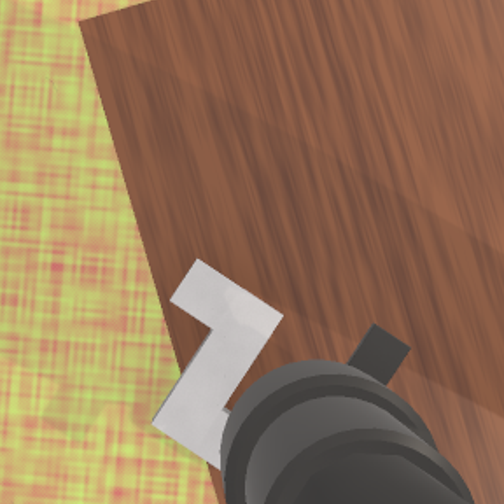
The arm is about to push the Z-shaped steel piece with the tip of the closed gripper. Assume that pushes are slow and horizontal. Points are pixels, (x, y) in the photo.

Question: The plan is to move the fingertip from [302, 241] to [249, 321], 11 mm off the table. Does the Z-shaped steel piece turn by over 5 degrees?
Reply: No
